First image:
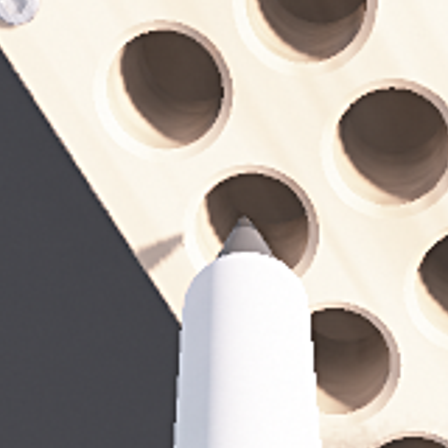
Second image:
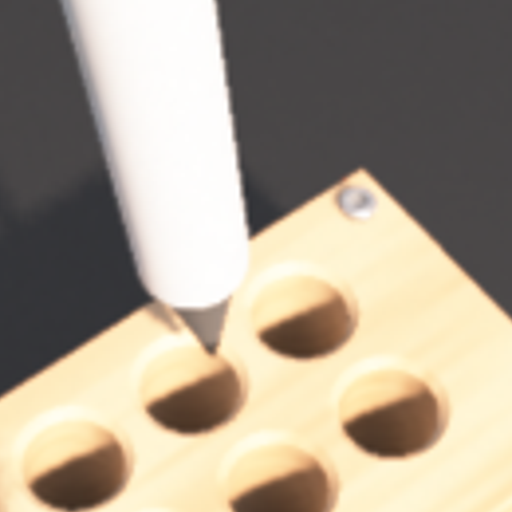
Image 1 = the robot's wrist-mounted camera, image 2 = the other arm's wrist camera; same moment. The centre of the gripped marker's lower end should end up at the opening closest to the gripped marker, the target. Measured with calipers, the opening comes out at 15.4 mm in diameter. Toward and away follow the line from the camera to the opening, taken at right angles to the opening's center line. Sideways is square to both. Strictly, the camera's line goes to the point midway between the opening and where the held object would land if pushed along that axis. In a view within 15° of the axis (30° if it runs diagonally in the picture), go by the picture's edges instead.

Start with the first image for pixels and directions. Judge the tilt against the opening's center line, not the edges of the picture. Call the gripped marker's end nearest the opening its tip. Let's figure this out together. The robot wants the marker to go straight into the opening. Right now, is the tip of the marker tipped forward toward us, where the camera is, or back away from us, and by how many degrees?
Forward toward us, 3.9 degrees.

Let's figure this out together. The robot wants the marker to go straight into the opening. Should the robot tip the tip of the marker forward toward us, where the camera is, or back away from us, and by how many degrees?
Back away from us, 3.9 degrees.

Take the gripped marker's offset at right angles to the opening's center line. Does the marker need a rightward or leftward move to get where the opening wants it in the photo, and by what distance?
Rightward, 1.2 mm

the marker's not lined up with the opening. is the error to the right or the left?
to the left

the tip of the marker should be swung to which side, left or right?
right

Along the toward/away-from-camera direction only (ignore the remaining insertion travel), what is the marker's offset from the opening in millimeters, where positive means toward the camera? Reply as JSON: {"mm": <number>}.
{"mm": 3.2}

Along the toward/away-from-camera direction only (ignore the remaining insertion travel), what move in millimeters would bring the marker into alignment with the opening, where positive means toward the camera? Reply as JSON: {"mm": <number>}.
{"mm": -3.2}

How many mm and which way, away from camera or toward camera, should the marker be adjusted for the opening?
3.2 mm away from the camera.
